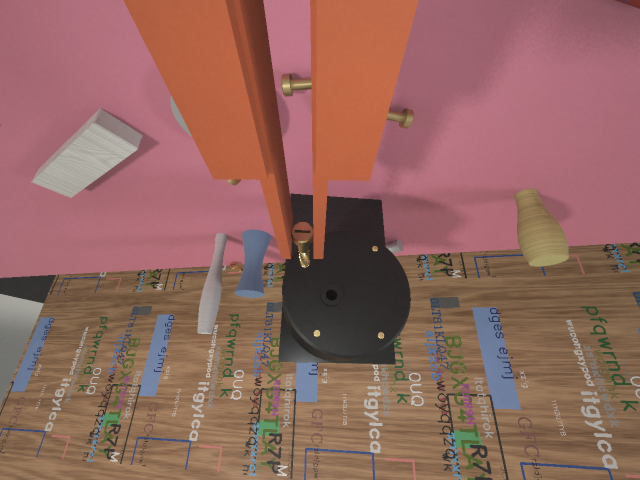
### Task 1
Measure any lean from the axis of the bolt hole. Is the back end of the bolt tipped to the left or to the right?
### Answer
left
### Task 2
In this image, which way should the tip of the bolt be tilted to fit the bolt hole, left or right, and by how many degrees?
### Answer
Left, 4.6 degrees
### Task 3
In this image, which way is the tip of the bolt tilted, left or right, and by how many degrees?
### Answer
Right, 4.6 degrees
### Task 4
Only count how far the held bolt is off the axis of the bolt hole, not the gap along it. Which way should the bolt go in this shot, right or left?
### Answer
It should go right.
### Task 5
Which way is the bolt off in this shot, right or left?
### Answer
It's off to the left.
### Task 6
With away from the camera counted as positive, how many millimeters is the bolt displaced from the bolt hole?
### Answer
9.5 mm
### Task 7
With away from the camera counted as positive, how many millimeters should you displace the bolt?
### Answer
-9.5 mm
